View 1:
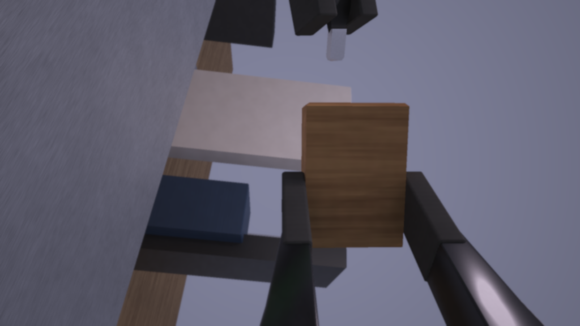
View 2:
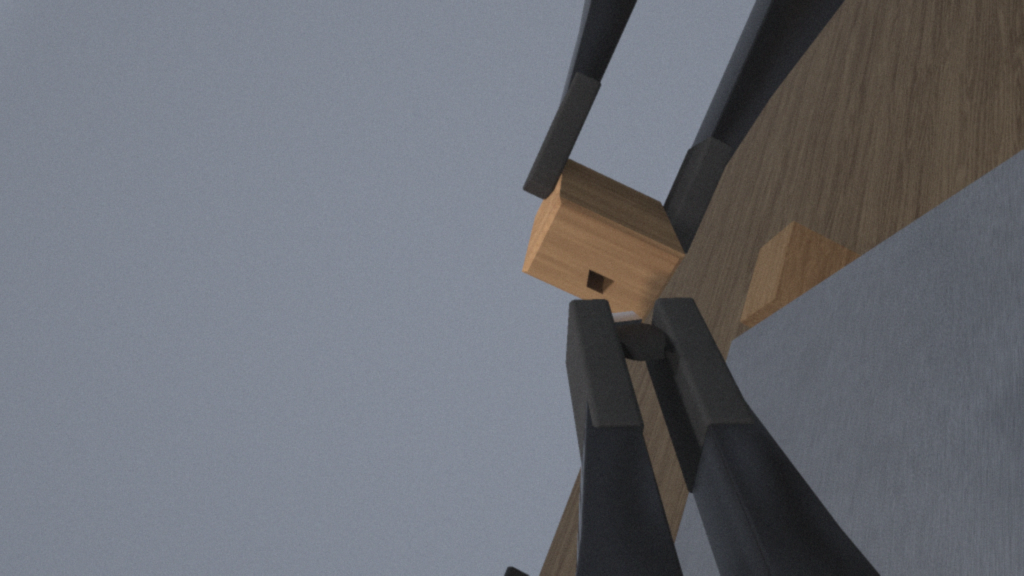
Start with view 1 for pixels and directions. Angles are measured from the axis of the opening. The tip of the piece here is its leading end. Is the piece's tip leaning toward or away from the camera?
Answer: It's leaning away from the camera.
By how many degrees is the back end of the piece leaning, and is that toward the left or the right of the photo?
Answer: 3.8°, toward the right.
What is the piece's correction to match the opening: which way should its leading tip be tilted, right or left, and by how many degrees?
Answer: Right, 3.8 degrees
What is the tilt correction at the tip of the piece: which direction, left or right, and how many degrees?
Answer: Right, 3.8°
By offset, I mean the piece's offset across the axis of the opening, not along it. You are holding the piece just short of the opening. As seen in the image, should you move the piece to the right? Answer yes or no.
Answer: Yes
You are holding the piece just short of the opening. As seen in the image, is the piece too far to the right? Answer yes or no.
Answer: No
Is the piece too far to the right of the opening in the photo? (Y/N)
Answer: N
